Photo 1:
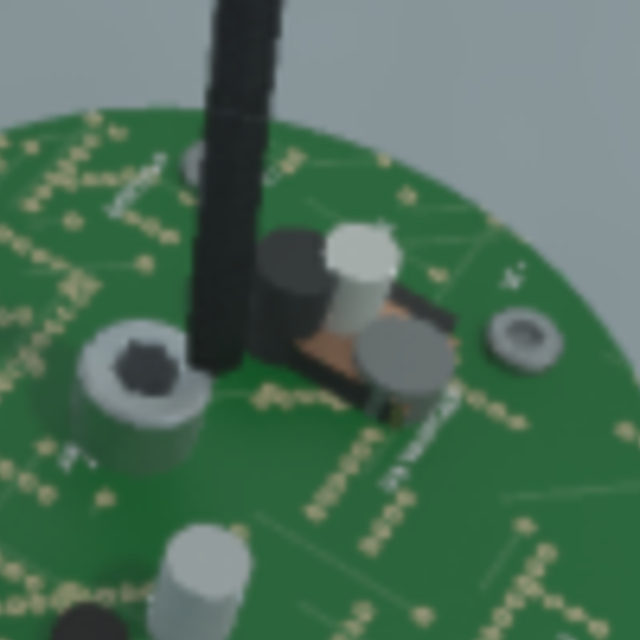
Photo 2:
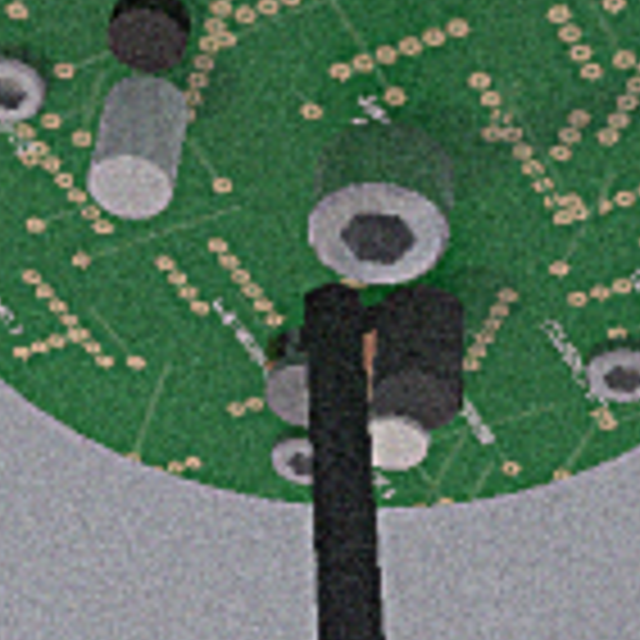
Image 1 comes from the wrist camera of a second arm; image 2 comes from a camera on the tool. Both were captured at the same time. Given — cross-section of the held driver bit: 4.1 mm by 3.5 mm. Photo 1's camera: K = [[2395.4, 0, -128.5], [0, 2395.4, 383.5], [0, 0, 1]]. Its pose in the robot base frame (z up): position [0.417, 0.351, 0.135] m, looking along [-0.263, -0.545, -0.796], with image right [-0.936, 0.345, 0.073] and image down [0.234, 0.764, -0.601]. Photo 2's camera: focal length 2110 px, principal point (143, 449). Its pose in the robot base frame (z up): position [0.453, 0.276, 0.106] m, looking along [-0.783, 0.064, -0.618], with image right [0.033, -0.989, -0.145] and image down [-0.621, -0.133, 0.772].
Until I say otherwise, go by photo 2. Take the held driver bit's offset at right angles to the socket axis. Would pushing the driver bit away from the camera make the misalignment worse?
Yes
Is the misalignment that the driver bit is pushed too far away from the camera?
Yes
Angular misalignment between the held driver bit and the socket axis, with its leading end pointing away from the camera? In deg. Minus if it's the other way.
4
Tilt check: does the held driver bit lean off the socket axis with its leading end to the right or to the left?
Left
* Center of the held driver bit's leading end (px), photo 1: (213, 357)
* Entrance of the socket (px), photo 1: (147, 368)
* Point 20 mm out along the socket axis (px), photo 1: (204, 159)
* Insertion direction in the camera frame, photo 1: [-0.07, 0.60, 0.80]
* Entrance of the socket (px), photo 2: (377, 239)
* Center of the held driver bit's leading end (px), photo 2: (332, 301)
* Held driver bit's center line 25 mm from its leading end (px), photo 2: (350, 620)
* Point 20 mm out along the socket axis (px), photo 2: (349, 495)
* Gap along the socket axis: 2.7 mm
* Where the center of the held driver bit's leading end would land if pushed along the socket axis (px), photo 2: (336, 269)
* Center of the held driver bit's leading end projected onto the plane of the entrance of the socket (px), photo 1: (205, 383)
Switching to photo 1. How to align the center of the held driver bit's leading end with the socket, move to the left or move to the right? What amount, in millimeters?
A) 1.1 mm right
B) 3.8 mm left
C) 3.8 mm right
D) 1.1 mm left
B
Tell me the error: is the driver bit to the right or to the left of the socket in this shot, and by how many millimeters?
To the right, 3.8 millimeters
